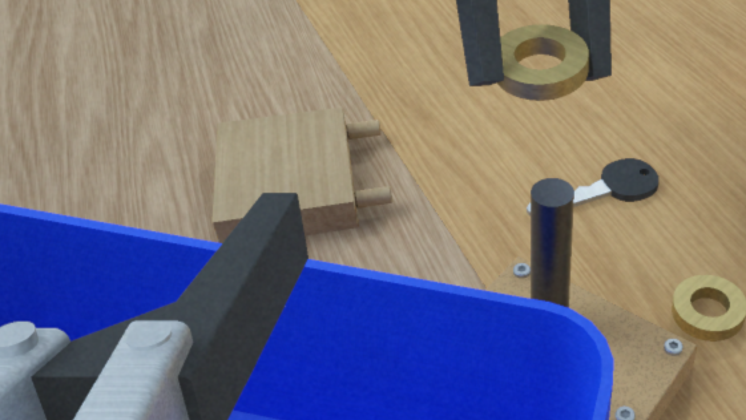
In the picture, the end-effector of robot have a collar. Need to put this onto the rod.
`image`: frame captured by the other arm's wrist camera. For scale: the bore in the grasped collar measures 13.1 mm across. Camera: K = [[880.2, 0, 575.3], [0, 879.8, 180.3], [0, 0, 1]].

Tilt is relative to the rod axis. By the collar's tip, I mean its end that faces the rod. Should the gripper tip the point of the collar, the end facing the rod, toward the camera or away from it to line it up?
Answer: Toward the camera

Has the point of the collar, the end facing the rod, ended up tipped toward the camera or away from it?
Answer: Away from it

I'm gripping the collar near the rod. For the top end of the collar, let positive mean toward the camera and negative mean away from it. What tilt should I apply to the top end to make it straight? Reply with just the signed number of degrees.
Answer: -5

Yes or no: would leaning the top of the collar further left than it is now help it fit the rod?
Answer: no

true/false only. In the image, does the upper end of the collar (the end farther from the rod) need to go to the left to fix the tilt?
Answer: false

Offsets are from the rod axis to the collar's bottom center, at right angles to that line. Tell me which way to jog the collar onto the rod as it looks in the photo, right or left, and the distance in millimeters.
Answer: Right, 3.7 millimeters

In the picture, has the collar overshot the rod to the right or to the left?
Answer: It has overshot to the left.

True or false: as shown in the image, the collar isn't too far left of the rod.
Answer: False

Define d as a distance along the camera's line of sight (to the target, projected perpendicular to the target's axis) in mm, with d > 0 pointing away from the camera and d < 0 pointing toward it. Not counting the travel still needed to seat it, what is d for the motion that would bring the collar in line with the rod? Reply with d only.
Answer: -11.7
